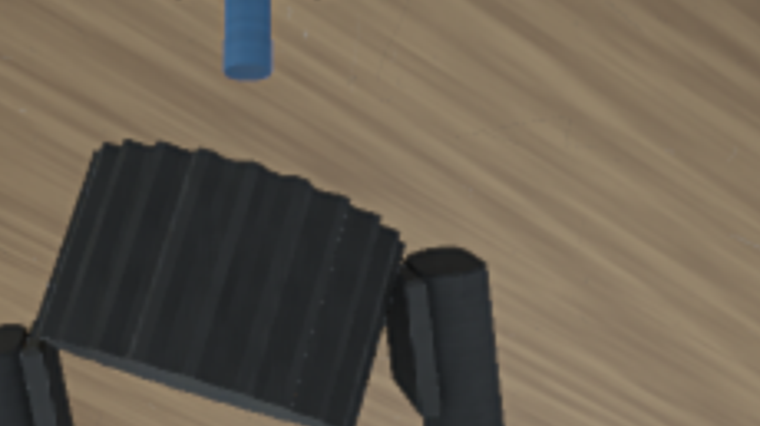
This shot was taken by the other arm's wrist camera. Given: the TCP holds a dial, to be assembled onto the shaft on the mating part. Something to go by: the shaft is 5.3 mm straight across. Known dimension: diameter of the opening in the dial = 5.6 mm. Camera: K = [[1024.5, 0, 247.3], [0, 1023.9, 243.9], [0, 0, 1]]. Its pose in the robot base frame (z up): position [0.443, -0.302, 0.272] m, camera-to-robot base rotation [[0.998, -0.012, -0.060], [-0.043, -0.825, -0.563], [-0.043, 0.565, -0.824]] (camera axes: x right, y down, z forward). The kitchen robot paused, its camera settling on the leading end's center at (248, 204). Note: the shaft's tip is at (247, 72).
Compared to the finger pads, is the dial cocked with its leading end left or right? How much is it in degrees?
Right, 27°
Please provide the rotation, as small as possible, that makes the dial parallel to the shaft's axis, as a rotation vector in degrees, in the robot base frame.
[2, 12, 12]
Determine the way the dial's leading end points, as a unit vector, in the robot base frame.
[0.29, 0.65, -0.70]
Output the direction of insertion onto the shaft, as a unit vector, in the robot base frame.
[0.00, 0.70, -0.71]
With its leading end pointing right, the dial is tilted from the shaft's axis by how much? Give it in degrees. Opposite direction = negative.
17
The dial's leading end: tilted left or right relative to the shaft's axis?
Right
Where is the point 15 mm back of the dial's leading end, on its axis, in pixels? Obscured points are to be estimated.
(205, 342)
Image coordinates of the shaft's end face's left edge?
(223, 72)
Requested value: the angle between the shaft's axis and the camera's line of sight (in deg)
70°
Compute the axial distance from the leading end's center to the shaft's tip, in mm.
15.5 mm
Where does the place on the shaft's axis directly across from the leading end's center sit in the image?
(247, 210)
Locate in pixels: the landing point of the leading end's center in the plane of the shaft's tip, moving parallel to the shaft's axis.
(248, 64)
